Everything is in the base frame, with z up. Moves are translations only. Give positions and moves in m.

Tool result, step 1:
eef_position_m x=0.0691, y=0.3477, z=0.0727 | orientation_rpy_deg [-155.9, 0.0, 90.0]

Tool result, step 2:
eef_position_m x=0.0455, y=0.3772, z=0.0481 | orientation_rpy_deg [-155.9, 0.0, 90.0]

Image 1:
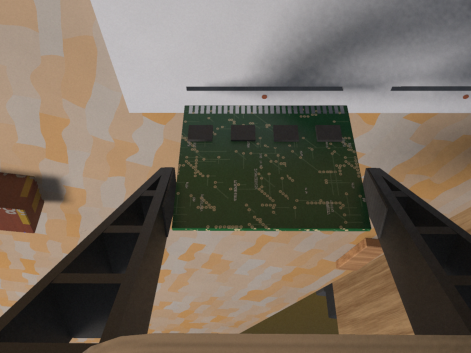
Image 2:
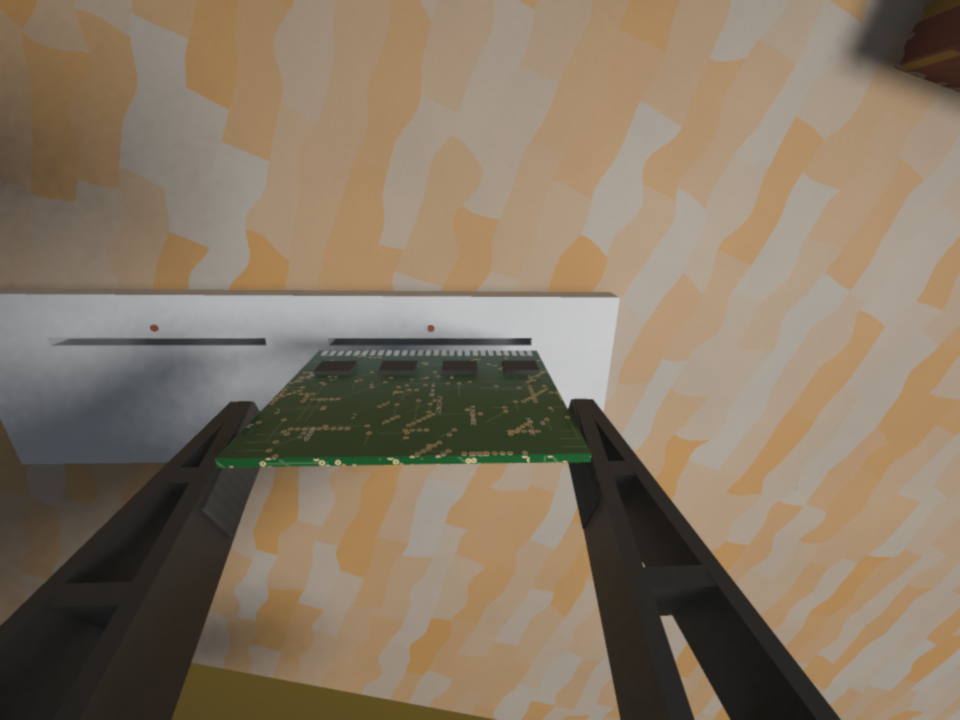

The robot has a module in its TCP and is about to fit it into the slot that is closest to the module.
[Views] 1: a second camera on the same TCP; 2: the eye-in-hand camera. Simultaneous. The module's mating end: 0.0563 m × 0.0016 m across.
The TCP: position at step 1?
x=0.0691, y=0.3477, z=0.0727
